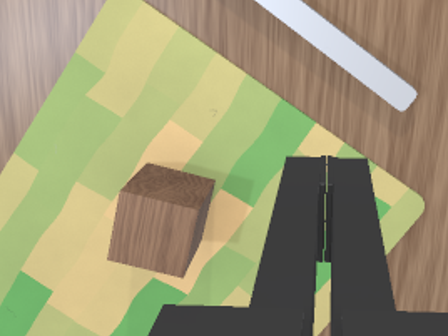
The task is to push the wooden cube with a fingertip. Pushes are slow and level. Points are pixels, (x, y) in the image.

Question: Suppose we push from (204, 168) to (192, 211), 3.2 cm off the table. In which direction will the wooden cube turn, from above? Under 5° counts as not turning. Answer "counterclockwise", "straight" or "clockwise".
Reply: clockwise
